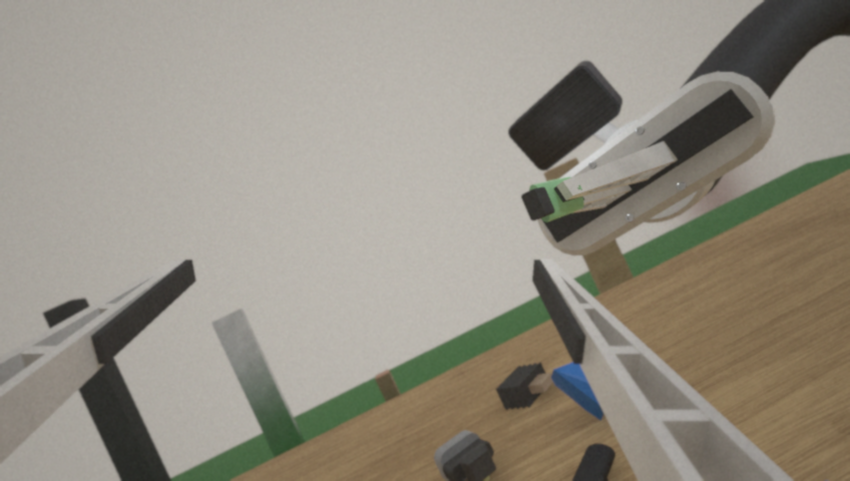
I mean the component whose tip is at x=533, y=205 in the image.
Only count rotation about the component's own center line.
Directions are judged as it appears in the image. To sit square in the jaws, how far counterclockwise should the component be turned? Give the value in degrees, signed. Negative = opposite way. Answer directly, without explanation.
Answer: 11.2
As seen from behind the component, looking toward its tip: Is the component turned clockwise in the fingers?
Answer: no
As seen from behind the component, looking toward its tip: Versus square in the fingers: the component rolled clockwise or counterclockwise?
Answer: counterclockwise
